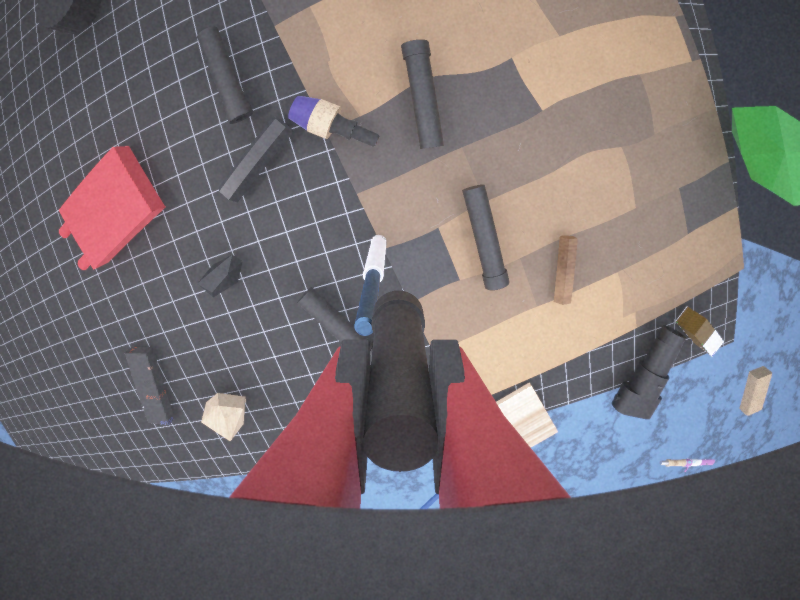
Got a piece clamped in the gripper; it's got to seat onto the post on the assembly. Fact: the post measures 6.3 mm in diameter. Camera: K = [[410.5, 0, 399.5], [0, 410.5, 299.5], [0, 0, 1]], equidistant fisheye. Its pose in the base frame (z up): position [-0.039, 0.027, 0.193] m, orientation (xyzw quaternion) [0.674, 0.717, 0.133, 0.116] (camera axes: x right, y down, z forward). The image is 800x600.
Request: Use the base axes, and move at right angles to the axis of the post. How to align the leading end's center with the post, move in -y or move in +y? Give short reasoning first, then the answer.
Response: Move right ≈ -9.9 mm, along [0.02, 1.00, 0.00]
Move away from the camera ≈ 5.4 mm, along [1.00, -0.02, 0.00]
y: -9.9 × 1.0 + 5.4 × -0.02 = -10.0 mm
=> -y
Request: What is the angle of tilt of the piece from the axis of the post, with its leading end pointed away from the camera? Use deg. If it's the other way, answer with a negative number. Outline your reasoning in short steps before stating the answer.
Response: If it were straight, the piece would be seen about 22° from end-on
It's seen about 22° from end-on
Its back end leans 22 - 22 = 0°
=> 0
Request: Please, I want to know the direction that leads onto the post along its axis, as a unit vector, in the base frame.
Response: [0.00, 0.00, -1.00]
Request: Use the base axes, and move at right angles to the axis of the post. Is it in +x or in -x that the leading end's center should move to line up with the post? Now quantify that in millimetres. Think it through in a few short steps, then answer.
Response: Move right ≈ -9.9 mm, along [0.02, 1.00, 0.00]
Move away from the camera ≈ 5.4 mm, along [1.00, -0.02, 0.00]
x: -9.9 × 0.02 + 5.4 × 1.0 = 5.2 mm
=> +x, 5.2 mm
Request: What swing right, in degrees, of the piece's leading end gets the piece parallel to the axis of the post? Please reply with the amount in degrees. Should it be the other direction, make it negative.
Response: 0
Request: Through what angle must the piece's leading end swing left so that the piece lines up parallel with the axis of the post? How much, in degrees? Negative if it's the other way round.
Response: 0
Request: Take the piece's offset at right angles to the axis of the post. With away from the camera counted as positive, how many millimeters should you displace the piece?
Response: 5.4 mm
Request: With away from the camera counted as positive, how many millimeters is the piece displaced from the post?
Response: -5.4 mm
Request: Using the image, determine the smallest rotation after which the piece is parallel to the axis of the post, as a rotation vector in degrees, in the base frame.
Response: [0, 0, 0]
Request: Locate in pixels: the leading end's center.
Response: (398, 314)
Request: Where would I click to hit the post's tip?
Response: (364, 327)
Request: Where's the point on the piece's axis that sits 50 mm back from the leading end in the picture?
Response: (400, 413)
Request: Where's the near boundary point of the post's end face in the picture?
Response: (364, 320)
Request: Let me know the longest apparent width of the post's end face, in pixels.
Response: 15 px
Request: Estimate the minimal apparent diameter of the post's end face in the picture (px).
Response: 13 px
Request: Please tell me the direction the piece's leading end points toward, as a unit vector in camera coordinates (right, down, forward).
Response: [-0.01, -0.35, 0.94]
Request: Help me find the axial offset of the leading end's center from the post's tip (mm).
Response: 0.1 mm
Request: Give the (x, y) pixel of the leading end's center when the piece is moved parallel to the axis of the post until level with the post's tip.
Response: (398, 313)
